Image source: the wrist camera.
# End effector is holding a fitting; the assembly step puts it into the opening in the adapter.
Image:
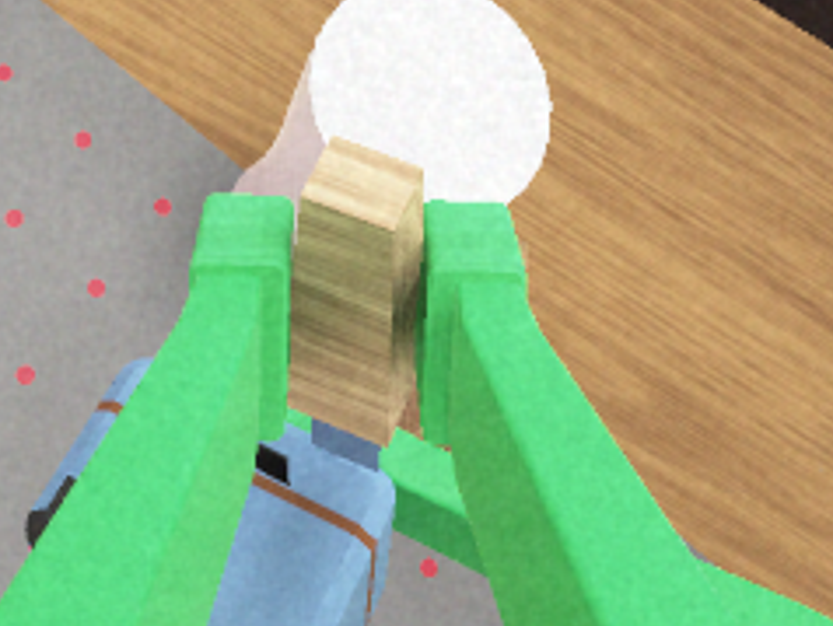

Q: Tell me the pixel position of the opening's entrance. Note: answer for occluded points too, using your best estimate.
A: (252, 453)
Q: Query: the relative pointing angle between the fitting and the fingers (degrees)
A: 55°
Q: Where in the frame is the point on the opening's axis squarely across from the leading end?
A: (252, 443)
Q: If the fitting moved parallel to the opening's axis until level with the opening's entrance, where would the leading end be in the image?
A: (346, 463)
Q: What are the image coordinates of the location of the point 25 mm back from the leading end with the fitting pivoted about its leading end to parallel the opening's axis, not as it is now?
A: (352, 354)
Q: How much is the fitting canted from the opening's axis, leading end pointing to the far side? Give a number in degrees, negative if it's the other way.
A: 0
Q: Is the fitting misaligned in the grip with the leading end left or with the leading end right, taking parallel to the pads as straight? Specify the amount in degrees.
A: 0°
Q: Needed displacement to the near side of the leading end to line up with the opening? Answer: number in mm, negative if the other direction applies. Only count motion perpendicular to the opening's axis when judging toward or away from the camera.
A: -1.2
